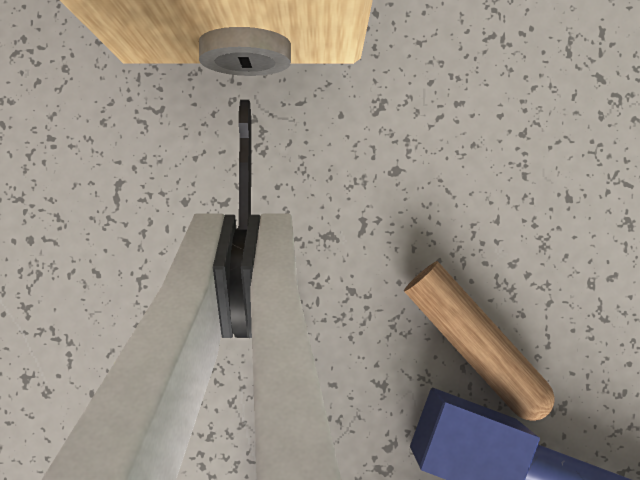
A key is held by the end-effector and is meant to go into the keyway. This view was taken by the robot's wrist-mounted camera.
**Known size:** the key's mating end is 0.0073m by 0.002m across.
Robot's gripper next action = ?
It's lined up and straight, so slide it straight in.
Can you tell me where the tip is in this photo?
(245, 100)
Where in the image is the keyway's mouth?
(245, 62)
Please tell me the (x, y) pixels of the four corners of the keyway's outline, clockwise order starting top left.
(237, 56), (248, 56), (252, 67), (242, 67)
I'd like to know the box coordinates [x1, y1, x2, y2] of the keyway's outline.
[237, 56, 252, 67]
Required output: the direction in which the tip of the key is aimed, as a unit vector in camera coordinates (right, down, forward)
[0.00, -1.00, 0.03]
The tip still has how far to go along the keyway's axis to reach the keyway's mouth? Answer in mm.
8 mm
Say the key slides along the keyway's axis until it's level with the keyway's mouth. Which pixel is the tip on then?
(245, 62)
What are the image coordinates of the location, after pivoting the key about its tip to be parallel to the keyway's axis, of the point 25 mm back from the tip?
(244, 214)
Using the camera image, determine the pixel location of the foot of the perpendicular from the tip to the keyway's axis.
(245, 100)
